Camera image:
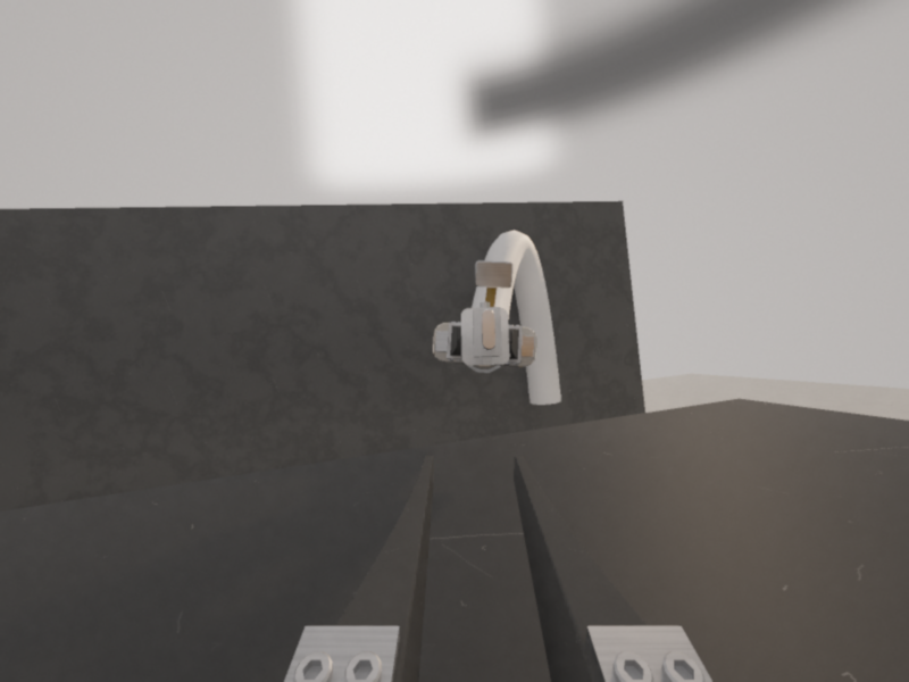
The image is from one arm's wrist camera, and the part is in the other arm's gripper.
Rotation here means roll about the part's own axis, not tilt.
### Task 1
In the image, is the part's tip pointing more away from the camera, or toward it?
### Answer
Toward

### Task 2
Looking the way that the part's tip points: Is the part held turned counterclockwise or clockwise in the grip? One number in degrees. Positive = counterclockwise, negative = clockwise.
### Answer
-5
